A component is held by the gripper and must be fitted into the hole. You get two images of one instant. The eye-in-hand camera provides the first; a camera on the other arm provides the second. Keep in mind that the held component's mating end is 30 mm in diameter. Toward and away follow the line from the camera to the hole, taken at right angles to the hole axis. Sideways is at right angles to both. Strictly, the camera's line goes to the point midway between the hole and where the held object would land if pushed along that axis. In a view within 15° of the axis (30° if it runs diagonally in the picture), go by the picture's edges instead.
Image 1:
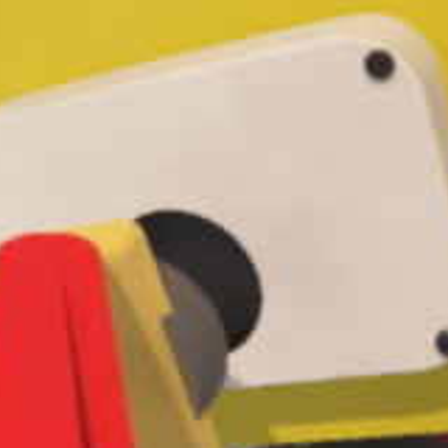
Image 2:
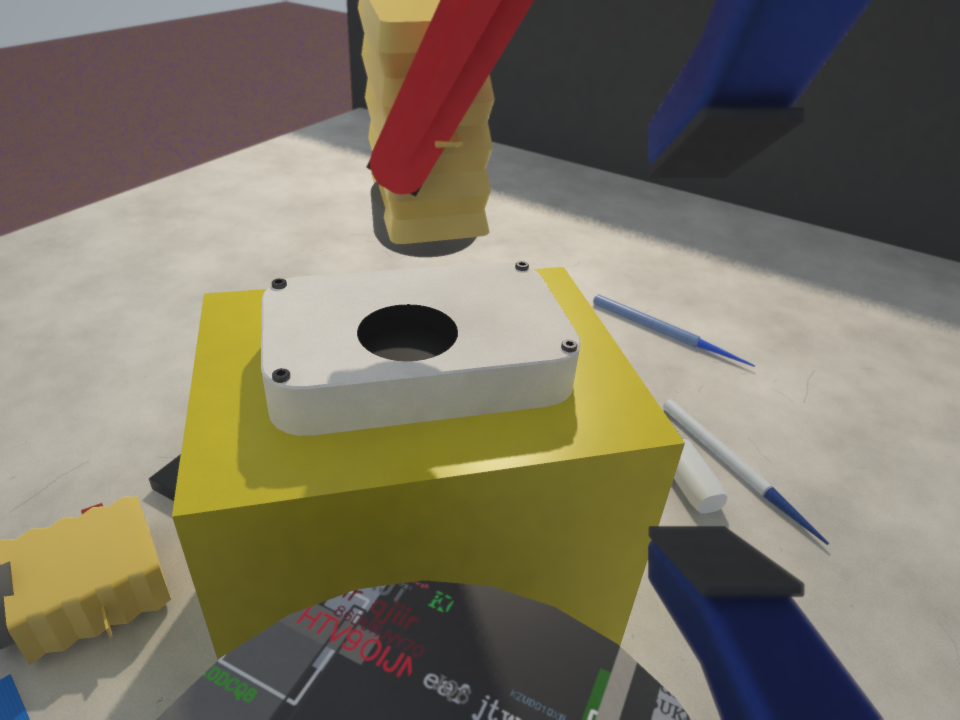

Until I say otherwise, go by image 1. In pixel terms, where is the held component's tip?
x=140, y=335
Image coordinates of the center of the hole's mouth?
x=182, y=287
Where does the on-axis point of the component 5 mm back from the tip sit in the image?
x=127, y=351
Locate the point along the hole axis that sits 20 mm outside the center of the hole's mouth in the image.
x=139, y=339
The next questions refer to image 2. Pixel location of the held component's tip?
x=427, y=232
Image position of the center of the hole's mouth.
x=407, y=331
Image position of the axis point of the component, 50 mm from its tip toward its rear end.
x=422, y=43
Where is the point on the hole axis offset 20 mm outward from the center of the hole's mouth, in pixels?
x=407, y=273
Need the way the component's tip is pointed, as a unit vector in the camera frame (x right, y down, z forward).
[-0.03, 0.79, 0.62]
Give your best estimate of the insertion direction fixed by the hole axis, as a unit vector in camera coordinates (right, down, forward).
[-0.06, 0.81, 0.59]
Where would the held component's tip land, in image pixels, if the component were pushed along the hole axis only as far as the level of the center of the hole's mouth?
x=426, y=320
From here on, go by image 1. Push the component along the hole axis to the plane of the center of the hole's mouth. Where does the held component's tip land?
x=206, y=257
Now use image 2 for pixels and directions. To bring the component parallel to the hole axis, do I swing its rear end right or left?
Right
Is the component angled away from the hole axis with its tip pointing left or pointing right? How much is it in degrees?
Right, 2°
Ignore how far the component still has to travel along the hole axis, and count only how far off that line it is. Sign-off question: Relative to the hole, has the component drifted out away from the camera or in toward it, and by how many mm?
Out away from the camera, 6.1 mm
